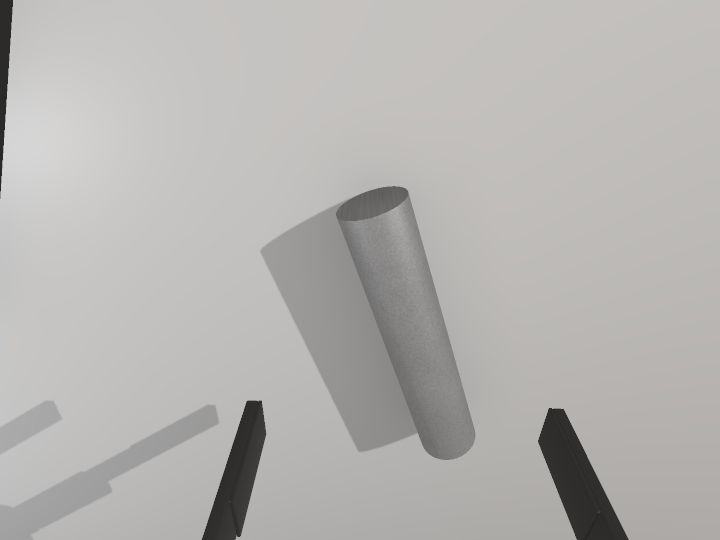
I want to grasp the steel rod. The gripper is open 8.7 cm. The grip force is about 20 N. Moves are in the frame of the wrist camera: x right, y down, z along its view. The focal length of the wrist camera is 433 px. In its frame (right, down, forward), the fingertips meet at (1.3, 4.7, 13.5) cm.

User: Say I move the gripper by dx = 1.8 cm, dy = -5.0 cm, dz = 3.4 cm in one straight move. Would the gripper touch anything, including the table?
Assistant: No

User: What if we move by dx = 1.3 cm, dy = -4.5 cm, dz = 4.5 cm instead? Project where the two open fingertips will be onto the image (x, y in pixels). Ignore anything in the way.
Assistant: (319, 272) and (528, 277)

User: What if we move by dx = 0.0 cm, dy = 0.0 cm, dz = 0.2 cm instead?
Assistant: (265, 414) and (539, 422)
